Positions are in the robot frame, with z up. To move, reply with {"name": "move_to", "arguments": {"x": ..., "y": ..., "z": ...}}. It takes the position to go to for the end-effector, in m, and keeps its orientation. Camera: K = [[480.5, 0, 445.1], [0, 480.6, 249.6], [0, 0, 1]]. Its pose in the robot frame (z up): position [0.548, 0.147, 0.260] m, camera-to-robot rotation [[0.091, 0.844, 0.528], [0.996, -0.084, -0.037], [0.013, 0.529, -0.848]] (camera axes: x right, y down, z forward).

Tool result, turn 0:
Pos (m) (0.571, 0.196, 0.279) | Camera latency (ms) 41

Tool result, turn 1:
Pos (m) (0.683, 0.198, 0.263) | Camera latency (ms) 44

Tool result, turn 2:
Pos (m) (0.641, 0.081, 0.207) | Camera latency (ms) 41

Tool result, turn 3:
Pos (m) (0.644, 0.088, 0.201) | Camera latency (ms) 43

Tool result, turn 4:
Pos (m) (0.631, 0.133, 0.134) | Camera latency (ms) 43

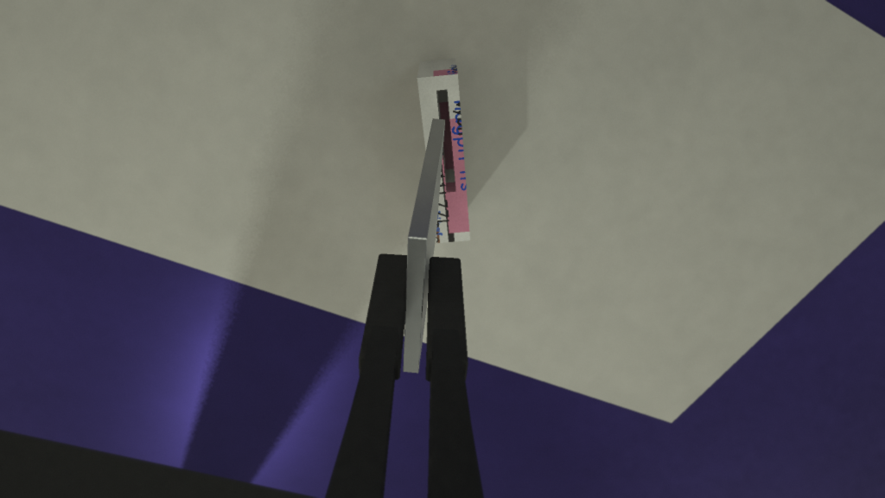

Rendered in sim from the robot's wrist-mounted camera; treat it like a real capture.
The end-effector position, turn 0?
(0.571, 0.196, 0.279)
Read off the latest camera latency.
43 ms
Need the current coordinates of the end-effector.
(0.631, 0.133, 0.134)
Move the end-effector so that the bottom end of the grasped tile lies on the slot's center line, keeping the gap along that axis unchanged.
{"name": "move_to", "arguments": {"x": 0.633, "y": 0.138, "z": 0.134}}
